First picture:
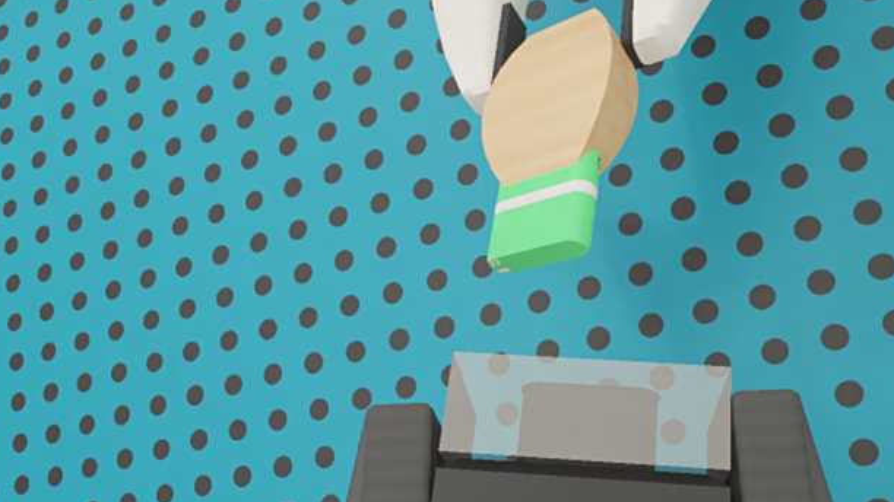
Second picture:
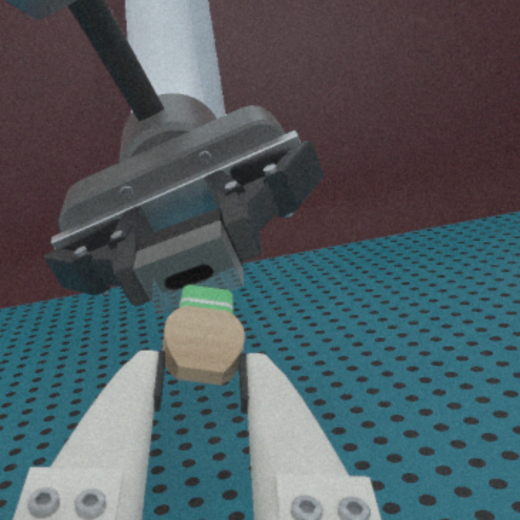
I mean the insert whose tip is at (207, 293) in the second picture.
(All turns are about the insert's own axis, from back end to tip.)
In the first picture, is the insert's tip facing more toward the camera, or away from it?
toward

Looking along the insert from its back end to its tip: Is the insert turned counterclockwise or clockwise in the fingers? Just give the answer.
clockwise
